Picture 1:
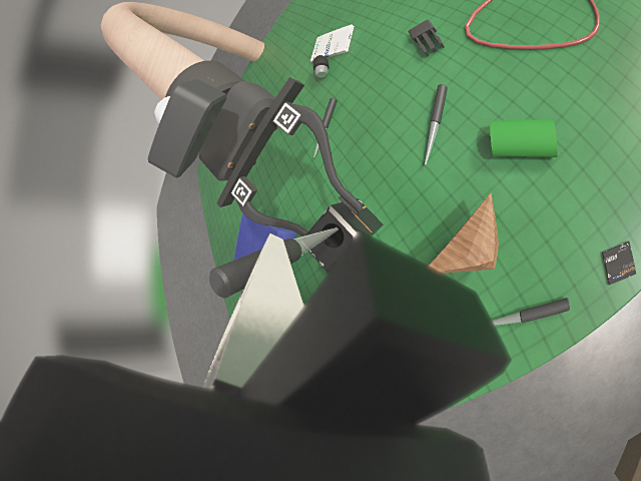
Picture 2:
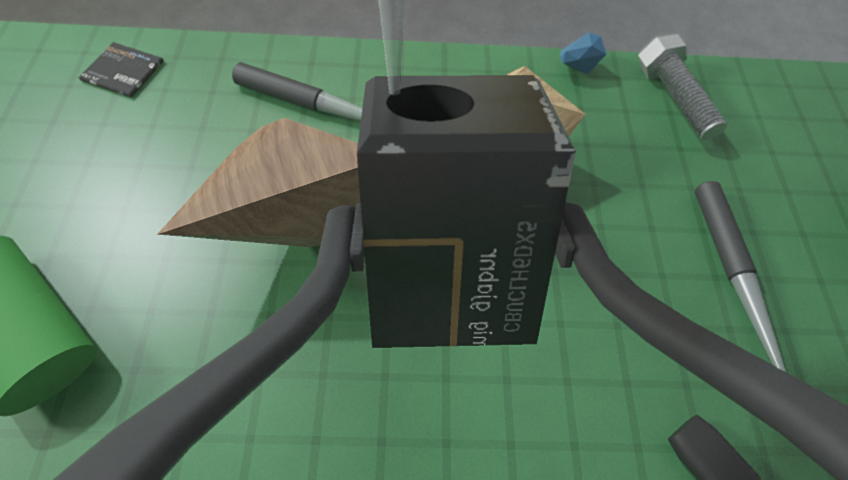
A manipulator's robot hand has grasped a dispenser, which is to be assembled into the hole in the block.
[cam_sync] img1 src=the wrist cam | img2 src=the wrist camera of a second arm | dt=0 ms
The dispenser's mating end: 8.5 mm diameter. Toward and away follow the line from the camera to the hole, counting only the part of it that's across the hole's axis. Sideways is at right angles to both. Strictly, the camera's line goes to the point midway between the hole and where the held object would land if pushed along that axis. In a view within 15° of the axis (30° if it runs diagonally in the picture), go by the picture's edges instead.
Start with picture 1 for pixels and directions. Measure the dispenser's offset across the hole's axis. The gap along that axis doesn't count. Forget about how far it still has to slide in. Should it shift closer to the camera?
No
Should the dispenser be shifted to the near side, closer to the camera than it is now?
No
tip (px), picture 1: [336, 229]
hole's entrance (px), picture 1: [332, 235]
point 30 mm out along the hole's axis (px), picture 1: [304, 249]
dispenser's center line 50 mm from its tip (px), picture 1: [282, 254]
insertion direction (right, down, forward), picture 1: [0.48, -0.23, 0.84]
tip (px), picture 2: [394, 92]
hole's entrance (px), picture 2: [430, 101]
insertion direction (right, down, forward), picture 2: [-0.01, 0.79, 0.61]
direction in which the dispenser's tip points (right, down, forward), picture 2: [-0.01, 0.79, 0.61]
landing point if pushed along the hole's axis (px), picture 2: [395, 103]
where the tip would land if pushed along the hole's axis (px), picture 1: [338, 228]
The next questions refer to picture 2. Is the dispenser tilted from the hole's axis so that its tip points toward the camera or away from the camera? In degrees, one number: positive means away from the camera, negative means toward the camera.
0.0
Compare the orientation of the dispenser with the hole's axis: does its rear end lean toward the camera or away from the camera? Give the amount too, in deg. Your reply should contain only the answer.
0.0 deg
